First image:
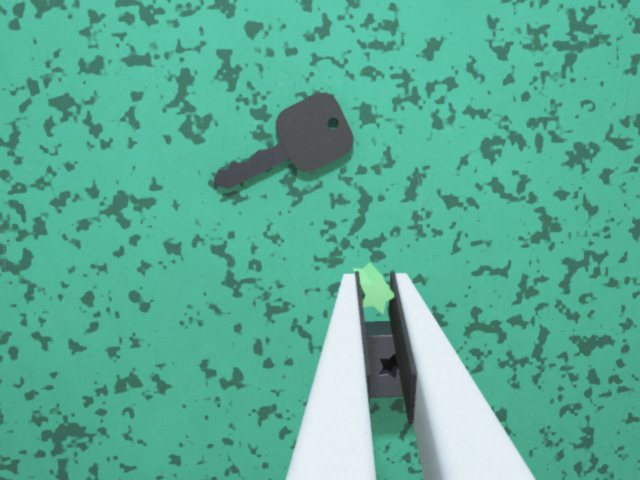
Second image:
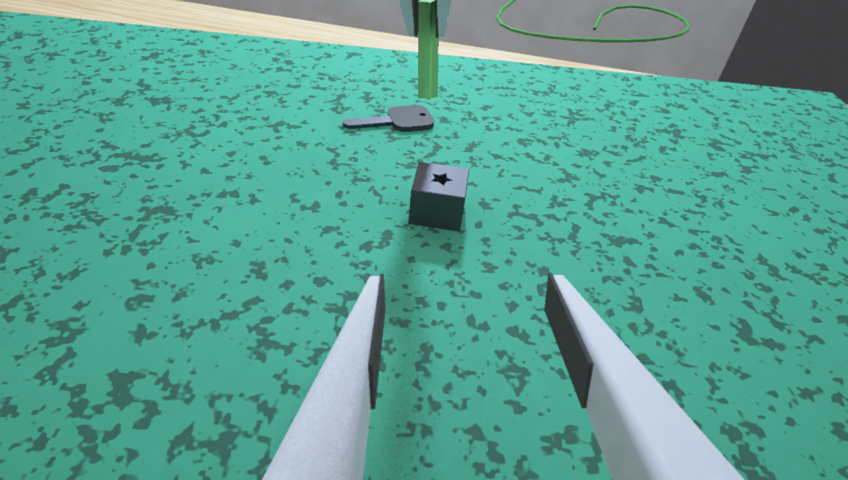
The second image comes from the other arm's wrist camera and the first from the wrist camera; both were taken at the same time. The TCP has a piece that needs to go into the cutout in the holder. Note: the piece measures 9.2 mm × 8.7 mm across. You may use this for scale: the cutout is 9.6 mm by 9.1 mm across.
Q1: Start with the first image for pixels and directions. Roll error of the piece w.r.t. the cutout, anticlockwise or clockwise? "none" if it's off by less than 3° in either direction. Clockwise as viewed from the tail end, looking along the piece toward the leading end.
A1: none

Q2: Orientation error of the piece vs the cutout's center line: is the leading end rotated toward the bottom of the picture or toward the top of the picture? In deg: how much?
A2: Down, 4.9°

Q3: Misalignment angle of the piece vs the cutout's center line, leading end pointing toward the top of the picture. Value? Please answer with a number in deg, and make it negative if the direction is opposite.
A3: -4.9

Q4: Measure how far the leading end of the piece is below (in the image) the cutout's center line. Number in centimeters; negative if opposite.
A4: -3.6

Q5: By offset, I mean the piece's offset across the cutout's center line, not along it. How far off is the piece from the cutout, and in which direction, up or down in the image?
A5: 36 mm up

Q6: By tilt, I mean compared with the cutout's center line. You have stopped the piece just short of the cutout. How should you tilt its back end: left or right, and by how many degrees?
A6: Right, 5.4°

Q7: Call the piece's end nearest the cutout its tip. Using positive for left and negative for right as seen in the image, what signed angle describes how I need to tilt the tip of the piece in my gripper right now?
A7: 5.4°
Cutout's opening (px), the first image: (391, 366)
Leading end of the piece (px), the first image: (365, 277)
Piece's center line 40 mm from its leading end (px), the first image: (376, 294)
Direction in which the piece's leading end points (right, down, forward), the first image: [0.01, -0.05, 1.00]
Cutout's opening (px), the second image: (441, 178)
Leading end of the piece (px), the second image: (427, 96)
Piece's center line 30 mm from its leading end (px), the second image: (427, 28)
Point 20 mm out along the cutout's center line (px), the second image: (446, 138)
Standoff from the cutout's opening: 2.0 cm
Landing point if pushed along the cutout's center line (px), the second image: (423, 134)
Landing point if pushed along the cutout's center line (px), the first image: (355, 266)

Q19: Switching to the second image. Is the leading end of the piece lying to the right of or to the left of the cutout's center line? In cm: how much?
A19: Left, 1.0 cm

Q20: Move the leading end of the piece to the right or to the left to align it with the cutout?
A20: Right

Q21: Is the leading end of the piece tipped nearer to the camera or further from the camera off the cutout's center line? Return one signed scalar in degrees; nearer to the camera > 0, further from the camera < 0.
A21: 5.3

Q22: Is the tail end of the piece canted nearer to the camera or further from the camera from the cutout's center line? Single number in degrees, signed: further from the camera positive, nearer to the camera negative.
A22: 5.3
